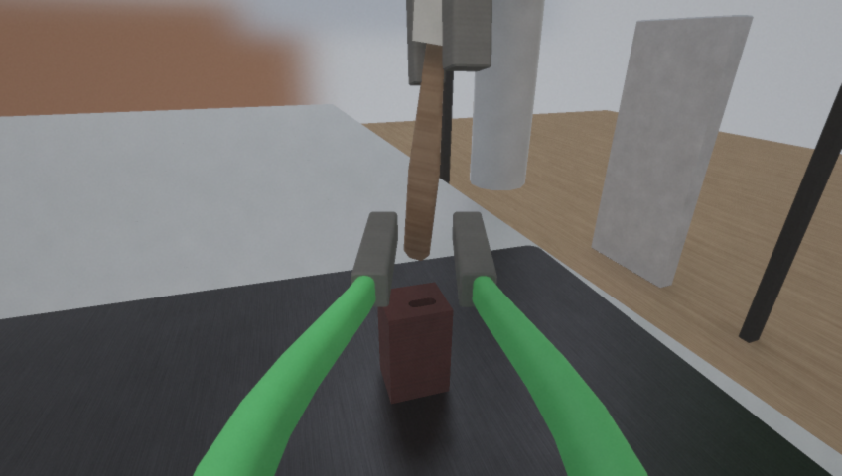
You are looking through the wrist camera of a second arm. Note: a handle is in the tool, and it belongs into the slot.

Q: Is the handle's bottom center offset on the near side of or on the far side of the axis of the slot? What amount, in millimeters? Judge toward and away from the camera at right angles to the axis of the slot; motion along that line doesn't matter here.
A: far side, 2.8 mm

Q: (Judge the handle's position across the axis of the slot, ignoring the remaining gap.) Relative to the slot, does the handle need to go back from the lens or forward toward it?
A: Forward toward the lens, 2.8 mm.

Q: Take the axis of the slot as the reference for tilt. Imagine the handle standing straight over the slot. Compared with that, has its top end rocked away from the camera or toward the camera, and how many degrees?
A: Toward the camera, 20 degrees.

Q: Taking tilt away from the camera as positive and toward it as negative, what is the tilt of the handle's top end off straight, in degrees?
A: -20°

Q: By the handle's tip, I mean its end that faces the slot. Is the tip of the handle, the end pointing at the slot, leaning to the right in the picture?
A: No

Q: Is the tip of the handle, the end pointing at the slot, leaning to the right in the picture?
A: No

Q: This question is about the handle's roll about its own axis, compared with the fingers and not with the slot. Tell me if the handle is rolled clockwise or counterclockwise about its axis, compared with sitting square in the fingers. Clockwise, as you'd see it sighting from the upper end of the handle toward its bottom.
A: clockwise

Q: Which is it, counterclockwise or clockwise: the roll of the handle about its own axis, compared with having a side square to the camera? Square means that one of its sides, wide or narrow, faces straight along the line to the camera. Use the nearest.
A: clockwise

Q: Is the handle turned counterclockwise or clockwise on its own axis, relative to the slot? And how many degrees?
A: clockwise, 31°

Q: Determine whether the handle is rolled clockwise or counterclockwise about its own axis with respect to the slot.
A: clockwise
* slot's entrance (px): (422,302)
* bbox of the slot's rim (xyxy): [408, 298, 435, 307]
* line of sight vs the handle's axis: 42°
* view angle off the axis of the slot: 56°
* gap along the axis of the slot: 23.5 mm
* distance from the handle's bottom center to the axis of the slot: 4.2 mm
